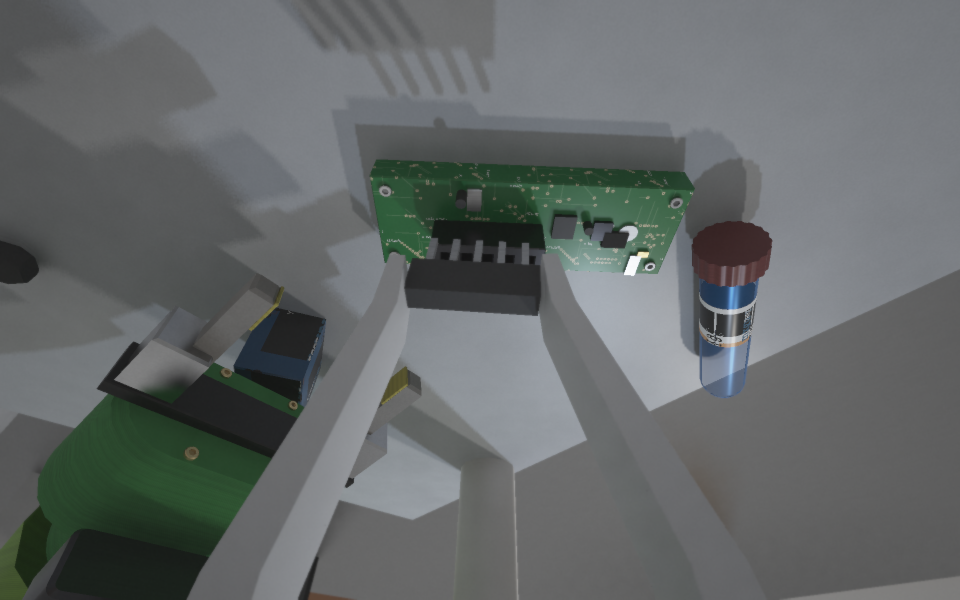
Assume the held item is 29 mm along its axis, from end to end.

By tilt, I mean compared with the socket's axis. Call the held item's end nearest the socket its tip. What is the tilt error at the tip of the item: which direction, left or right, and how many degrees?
Right, 3°

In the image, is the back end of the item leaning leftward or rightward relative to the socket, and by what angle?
Leftward, 3°

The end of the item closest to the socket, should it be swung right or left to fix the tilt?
It should be swung left.

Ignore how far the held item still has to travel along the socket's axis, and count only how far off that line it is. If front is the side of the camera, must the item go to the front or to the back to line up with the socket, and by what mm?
To the back, 12.5 mm.

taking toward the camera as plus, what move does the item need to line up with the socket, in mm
-12.5 mm

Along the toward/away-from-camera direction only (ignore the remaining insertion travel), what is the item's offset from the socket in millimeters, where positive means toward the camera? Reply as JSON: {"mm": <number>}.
{"mm": 12.5}

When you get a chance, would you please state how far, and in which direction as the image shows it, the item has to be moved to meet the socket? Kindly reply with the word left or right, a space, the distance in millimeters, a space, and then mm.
right 3.0 mm
